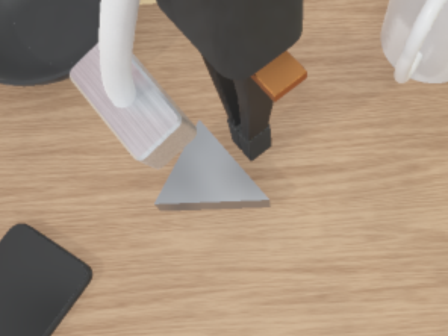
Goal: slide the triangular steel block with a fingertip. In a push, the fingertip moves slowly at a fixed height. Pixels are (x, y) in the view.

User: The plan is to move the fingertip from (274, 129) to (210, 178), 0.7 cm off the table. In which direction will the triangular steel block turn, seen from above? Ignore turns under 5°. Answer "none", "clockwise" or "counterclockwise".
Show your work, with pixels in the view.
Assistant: In the view, it goes mostly left.
The center of mass is at (209, 178).
The push's line passes through the center of mass.
Pushing left, through the center of mass, slides it with almost no turn.
Answer: none
